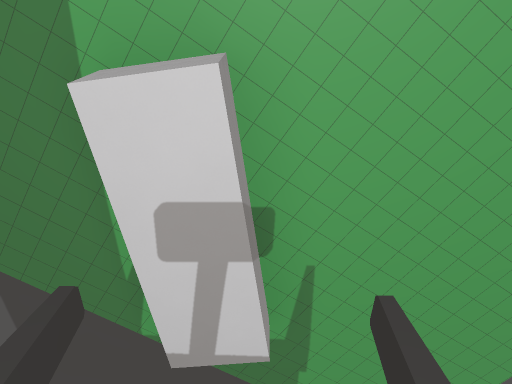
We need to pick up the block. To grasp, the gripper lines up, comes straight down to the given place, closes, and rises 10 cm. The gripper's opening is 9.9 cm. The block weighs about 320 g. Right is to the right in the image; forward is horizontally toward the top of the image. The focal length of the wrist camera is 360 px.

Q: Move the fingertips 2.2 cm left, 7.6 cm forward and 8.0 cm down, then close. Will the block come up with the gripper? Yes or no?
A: No

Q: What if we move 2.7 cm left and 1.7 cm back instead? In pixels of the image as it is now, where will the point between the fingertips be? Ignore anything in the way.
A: (154, 337)
